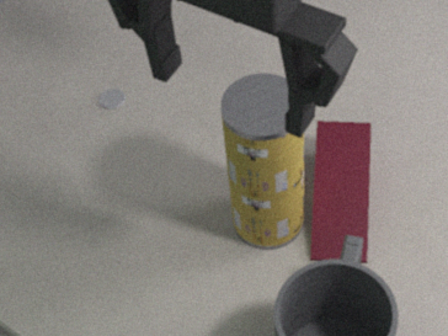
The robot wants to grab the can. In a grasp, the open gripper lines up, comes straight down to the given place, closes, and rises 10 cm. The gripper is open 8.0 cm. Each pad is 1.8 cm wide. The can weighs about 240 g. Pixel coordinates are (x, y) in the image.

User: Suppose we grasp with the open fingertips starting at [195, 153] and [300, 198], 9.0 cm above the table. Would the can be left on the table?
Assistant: Yes
